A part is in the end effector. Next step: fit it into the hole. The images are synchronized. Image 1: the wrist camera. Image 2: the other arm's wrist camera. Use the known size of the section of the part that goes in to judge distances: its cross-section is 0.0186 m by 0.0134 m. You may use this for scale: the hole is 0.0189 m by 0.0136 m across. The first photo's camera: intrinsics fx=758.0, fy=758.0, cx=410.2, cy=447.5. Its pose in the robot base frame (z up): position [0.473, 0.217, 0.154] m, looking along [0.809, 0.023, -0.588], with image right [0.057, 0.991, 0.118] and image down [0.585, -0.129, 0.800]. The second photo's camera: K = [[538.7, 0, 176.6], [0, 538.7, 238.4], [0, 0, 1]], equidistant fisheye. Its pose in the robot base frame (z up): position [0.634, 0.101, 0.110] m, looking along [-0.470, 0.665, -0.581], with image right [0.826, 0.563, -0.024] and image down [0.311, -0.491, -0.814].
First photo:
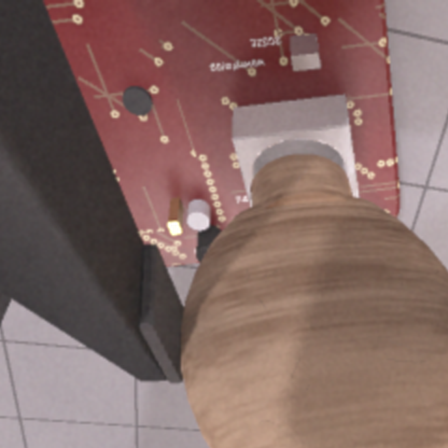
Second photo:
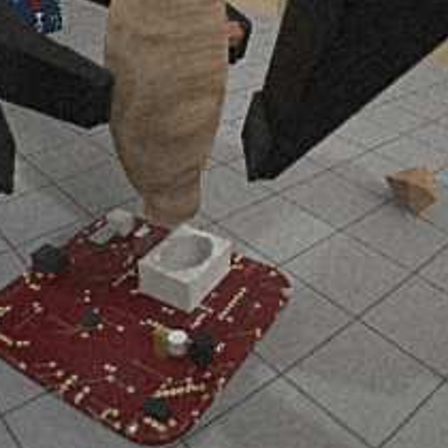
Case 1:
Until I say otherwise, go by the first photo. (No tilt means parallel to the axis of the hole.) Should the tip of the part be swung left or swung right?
It should be swung right.
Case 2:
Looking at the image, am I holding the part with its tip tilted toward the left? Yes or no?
Yes
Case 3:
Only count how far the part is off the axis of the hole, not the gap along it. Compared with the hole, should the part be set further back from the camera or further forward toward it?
Further back
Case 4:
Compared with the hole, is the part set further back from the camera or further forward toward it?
Further forward
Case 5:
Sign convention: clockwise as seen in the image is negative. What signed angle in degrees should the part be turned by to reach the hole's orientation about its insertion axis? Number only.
5
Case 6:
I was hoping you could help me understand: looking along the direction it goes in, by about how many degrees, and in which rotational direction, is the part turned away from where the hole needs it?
5° clockwise
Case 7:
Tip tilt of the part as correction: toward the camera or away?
As correction, the tip should be tilted 2° toward the camera.
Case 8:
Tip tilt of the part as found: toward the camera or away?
As found, the tip is tilted 2° away from the camera.
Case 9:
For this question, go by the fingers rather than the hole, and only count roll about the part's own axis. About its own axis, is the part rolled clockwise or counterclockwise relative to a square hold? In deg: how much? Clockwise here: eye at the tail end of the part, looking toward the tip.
0°
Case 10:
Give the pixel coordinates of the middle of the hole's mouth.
x=298, y=171
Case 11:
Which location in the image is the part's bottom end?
x=299, y=184
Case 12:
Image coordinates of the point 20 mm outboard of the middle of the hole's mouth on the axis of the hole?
x=302, y=234
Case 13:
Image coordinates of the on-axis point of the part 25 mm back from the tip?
x=316, y=267
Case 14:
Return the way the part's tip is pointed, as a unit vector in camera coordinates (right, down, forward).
[-0.20, -0.77, 0.61]
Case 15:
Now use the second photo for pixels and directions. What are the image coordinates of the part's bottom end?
x=172, y=212
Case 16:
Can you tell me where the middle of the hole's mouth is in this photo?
x=185, y=250
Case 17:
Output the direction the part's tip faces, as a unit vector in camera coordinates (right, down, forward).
[0.00, 0.86, 0.51]
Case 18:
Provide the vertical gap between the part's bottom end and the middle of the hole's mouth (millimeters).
11.2 mm
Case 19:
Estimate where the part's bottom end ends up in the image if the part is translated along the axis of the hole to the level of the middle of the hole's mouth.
x=173, y=244
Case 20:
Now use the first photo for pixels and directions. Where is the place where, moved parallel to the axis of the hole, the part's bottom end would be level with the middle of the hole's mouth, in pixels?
x=298, y=150
